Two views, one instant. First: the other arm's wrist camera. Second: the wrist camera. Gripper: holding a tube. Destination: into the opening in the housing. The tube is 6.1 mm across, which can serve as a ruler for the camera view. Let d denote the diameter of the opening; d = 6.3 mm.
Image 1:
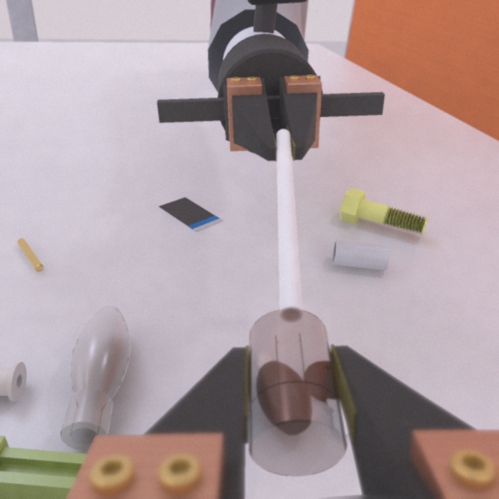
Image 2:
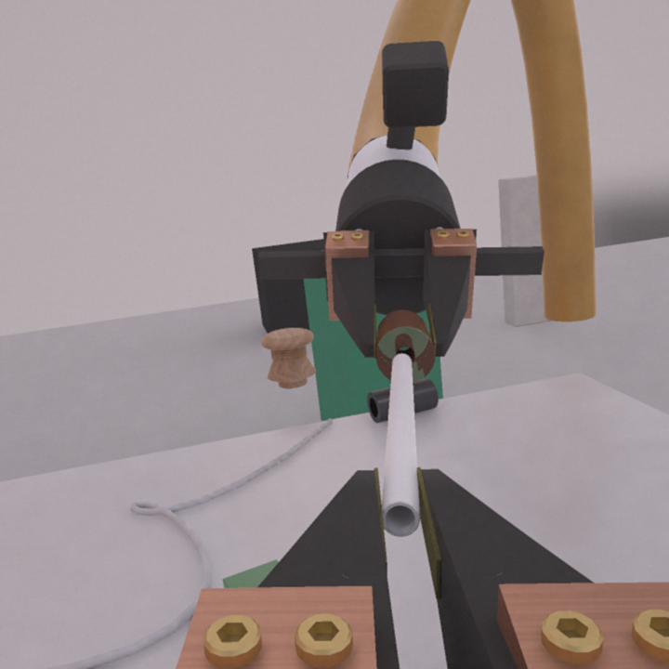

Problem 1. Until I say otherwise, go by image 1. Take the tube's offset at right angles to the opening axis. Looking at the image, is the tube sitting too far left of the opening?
No
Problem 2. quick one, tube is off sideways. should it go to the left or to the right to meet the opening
to the left
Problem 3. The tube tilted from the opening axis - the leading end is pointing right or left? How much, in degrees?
2° left
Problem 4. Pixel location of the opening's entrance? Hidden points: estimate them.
(287, 336)
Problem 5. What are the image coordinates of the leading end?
(291, 314)
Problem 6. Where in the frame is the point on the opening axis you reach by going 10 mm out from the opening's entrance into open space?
(285, 309)
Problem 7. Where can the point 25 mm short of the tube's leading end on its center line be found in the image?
(288, 256)
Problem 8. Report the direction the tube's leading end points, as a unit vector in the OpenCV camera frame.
[-0.03, 0.62, -0.79]
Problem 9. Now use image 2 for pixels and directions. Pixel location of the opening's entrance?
(405, 355)
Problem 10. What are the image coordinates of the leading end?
(402, 363)
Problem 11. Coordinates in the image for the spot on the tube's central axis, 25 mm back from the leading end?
(401, 382)
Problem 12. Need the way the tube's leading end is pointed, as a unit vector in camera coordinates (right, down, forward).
[0.10, -0.18, 0.98]
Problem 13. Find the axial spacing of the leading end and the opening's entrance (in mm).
8
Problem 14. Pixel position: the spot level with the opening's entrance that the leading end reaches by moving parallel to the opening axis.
(401, 356)
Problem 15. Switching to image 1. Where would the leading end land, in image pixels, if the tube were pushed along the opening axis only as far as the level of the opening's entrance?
(293, 336)
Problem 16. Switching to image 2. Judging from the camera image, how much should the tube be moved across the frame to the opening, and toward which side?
1 mm toward the right
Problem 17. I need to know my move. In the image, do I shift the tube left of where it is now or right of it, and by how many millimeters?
Right of it, 1 mm
